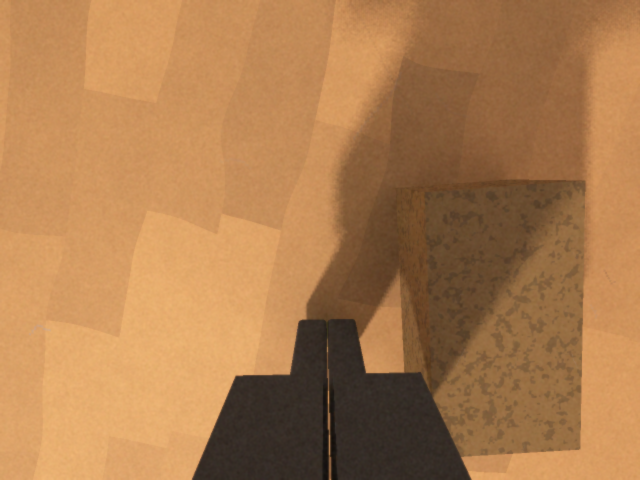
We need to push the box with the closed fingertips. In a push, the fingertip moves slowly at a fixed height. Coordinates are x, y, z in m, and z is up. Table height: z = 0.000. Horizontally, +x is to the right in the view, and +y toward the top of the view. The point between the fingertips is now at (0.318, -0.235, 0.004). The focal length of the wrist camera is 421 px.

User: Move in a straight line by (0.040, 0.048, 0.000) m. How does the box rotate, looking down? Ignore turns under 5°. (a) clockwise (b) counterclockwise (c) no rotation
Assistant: a
